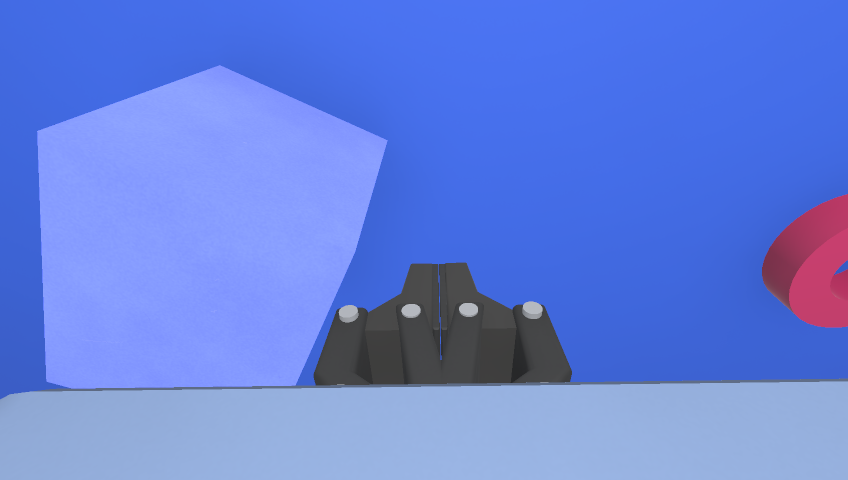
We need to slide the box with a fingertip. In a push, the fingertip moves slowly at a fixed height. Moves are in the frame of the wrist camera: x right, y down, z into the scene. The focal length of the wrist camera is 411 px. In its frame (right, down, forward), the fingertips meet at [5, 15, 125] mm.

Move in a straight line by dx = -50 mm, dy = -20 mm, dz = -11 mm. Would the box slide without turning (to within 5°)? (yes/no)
no
